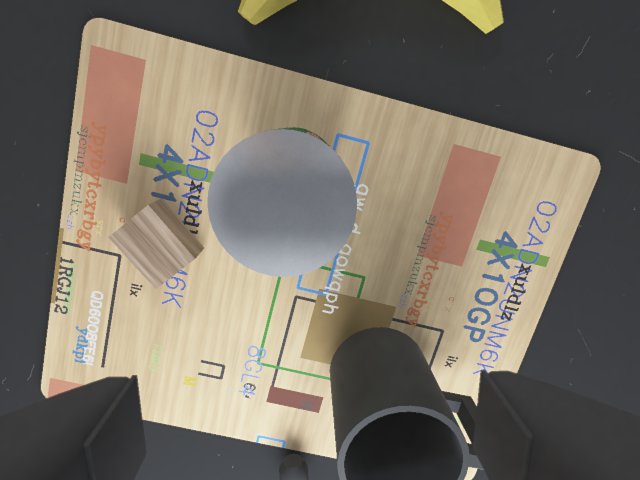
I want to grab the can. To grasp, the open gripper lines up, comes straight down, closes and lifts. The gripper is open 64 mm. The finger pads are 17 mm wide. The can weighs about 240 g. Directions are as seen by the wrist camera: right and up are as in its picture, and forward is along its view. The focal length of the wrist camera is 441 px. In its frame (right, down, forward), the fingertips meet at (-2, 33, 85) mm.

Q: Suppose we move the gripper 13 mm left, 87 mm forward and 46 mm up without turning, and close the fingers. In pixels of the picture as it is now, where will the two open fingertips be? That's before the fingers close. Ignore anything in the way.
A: (198, 207) and (363, 207)

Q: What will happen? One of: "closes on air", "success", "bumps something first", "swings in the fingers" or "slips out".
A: success

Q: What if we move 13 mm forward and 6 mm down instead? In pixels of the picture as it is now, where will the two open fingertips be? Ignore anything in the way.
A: (165, 417) and (455, 412)

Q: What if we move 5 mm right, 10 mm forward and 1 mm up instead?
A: (183, 390) and (482, 385)
